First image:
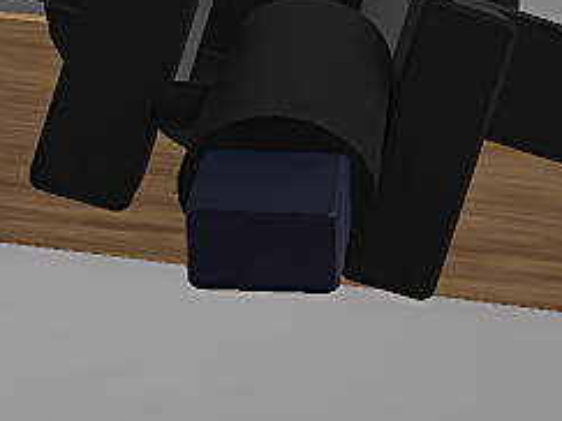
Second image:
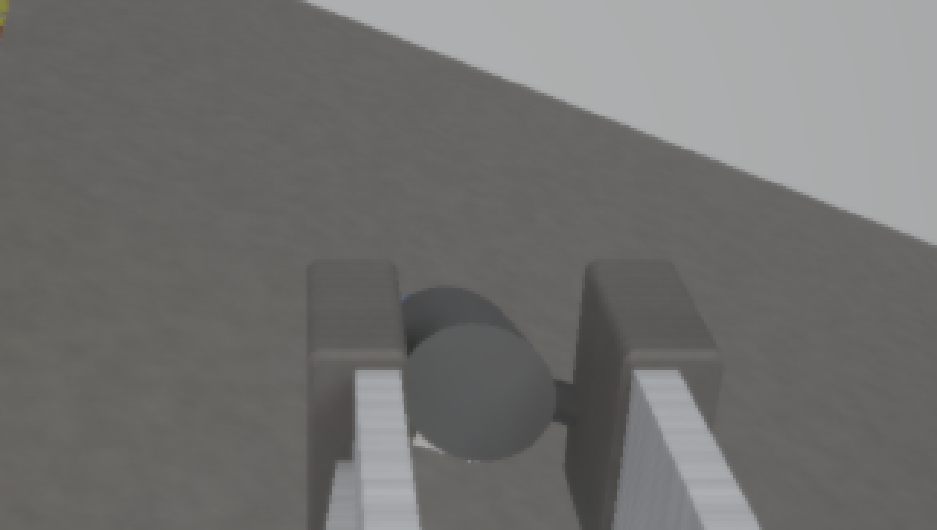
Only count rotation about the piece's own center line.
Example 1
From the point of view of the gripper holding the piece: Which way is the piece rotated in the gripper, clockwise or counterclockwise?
clockwise
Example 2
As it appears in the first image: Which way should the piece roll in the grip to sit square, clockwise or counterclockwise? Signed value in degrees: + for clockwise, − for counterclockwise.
17
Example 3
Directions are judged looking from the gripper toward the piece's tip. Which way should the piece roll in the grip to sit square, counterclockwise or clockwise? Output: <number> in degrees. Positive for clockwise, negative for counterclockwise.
-17
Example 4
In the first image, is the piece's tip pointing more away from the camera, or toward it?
toward
